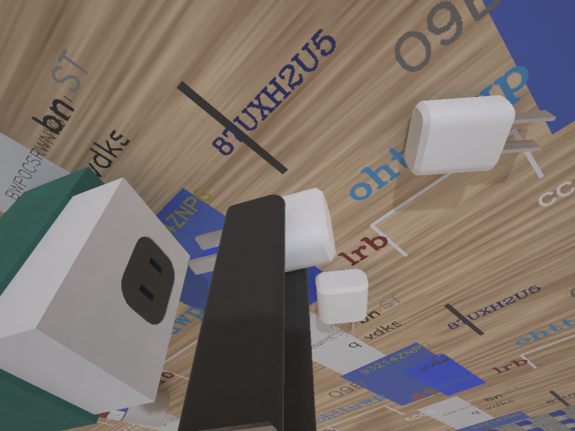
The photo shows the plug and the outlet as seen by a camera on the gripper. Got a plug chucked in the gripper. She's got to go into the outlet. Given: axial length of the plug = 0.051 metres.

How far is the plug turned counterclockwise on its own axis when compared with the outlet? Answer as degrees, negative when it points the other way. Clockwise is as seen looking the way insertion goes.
-2
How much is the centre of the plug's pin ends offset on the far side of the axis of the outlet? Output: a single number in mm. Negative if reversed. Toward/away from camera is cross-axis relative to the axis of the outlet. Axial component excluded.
4
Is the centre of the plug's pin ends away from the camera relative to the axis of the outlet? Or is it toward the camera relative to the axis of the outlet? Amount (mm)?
4 mm away
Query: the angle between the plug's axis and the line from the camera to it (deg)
62
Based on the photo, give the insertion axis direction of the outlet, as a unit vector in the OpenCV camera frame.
[-0.93, 0.29, 0.21]
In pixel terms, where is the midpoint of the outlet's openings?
(151, 278)
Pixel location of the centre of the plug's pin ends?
(195, 255)
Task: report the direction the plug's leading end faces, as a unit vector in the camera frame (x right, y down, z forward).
[-0.95, 0.25, 0.20]
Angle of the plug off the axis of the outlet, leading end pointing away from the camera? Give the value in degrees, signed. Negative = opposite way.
0
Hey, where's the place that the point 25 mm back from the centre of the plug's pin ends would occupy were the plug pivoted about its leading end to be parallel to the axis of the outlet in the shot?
(256, 236)
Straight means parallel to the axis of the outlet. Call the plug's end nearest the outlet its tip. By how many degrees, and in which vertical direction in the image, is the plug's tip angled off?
3° up
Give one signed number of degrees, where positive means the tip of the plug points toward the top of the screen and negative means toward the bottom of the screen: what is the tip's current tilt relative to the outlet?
3
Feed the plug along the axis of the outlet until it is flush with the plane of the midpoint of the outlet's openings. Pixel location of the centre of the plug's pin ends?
(155, 267)
